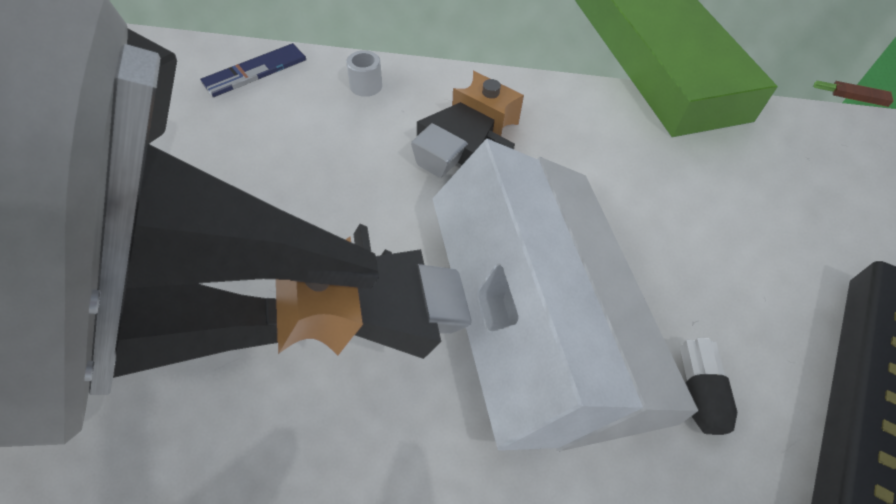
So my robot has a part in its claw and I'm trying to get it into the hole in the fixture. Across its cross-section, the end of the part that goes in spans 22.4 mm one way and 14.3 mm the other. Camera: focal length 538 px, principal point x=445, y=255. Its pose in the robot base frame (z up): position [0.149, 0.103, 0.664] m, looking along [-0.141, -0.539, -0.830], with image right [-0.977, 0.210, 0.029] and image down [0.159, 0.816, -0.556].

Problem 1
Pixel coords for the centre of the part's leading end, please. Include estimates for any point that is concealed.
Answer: x=455, y=305
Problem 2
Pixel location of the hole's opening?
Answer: x=495, y=301
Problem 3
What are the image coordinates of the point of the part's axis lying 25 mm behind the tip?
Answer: x=390, y=299
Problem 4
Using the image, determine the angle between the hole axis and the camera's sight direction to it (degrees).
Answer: 48°
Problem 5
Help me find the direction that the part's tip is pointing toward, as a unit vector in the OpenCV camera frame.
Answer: [0.86, 0.12, 0.50]
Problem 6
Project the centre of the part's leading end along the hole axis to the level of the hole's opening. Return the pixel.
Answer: x=483, y=309
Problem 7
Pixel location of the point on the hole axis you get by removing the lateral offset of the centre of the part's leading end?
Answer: x=467, y=296
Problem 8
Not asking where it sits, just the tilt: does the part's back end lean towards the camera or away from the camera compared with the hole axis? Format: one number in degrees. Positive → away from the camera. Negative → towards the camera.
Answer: 5
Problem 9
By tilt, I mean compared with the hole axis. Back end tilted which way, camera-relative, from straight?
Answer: Away from the camera.
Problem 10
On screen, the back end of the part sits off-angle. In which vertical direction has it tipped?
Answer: Down
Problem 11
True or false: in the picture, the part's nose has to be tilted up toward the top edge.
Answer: False
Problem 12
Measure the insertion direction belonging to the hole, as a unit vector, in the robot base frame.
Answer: [-0.83, 0.00, -0.56]
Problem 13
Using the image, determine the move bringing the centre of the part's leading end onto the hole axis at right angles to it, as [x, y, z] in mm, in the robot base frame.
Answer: [-3.8, 0.5, 5.7]
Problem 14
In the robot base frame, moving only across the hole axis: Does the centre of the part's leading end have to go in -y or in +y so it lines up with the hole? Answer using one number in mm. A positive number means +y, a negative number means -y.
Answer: 0.5
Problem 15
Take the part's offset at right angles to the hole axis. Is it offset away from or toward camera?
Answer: Away
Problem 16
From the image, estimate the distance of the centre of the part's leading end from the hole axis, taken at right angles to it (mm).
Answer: 6.9 mm
